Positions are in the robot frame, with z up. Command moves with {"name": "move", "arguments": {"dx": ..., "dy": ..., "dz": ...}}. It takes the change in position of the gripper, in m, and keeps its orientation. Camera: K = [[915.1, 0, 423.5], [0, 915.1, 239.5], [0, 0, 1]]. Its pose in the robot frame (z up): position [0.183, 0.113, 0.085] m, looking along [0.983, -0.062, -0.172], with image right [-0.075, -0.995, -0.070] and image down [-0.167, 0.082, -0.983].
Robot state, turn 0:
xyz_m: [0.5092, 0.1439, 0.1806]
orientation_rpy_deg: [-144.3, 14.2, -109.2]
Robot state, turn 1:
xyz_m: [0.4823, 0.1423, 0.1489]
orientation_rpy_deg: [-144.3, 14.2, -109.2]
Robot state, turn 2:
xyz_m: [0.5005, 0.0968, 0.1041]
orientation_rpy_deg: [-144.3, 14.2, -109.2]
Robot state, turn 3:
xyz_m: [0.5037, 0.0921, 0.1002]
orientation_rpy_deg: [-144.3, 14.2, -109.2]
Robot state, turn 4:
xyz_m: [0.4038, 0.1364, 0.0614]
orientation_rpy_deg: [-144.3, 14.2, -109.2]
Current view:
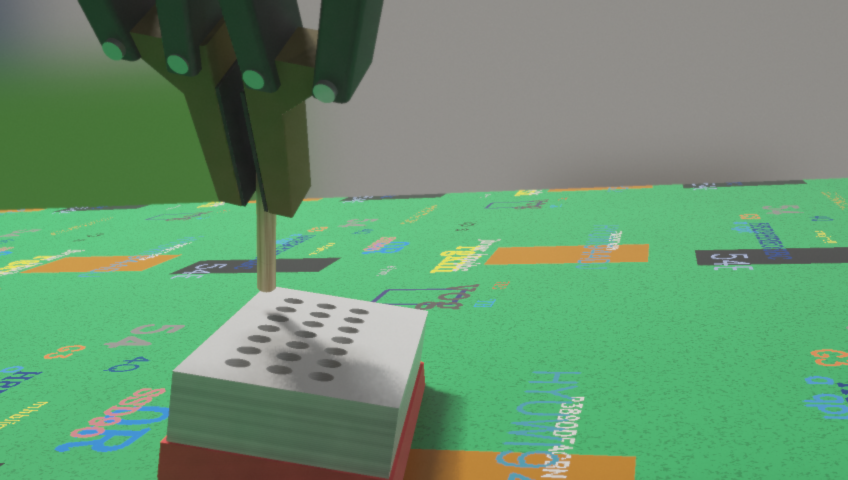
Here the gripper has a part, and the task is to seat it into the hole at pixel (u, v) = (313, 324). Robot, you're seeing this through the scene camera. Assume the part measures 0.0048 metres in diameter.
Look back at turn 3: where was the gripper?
[0.5037, 0.0921, 0.1002]

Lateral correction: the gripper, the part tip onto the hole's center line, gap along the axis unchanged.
{"name": "move", "arguments": {"dx": -0.0085, "dy": -0.0127, "dz": -0.0030}}

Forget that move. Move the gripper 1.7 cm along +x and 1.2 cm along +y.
{"name": "move", "arguments": {"dx": 0.0170, "dy": 0.0120, "dz": 0.0000}}
